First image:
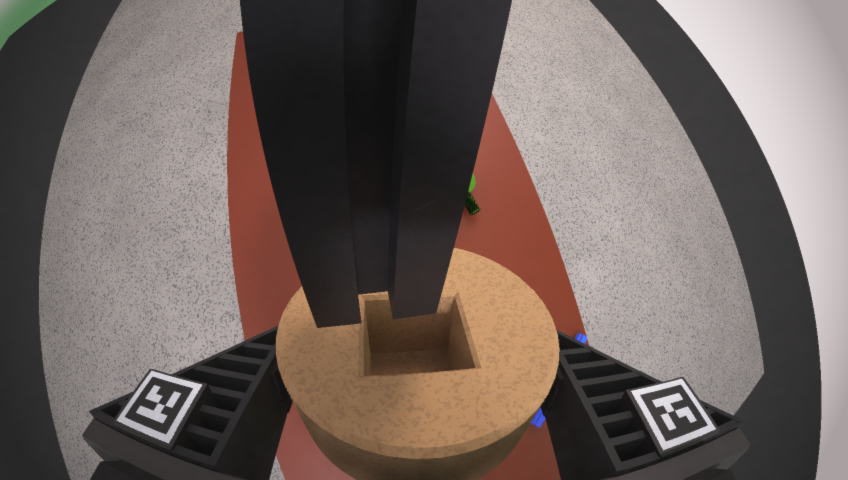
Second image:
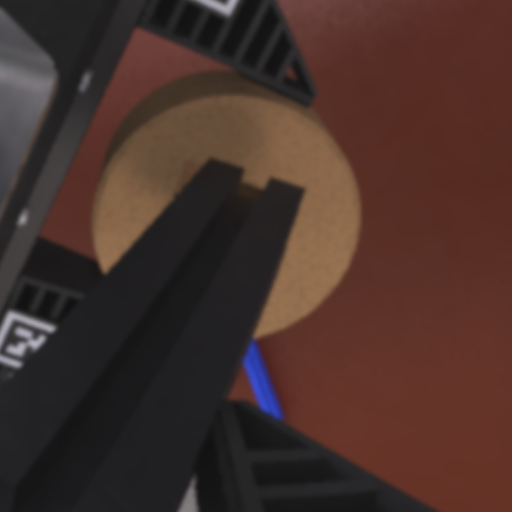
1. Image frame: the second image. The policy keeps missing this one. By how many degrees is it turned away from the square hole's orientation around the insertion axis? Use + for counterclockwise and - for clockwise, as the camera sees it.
7°
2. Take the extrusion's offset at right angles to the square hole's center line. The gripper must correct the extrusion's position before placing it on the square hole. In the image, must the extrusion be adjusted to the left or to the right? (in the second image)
To the left
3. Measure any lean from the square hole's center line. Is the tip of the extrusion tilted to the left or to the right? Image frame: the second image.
The tip is tilted to the right.
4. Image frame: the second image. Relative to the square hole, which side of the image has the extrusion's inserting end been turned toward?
Right
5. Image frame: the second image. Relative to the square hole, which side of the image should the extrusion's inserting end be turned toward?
Left
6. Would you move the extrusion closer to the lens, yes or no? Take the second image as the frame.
No
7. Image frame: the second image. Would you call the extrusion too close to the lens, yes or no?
Yes
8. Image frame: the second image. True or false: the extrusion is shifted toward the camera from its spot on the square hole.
True
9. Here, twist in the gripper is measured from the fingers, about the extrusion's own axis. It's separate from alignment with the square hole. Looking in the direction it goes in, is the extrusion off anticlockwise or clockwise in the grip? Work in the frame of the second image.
clockwise
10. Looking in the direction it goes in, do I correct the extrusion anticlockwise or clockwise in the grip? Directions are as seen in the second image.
anticlockwise
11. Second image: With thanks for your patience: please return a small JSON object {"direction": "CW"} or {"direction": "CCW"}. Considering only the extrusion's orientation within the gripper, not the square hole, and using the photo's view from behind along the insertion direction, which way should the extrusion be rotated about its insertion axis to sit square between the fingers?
{"direction": "CCW"}
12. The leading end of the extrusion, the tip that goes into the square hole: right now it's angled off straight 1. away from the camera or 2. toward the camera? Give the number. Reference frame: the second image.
1
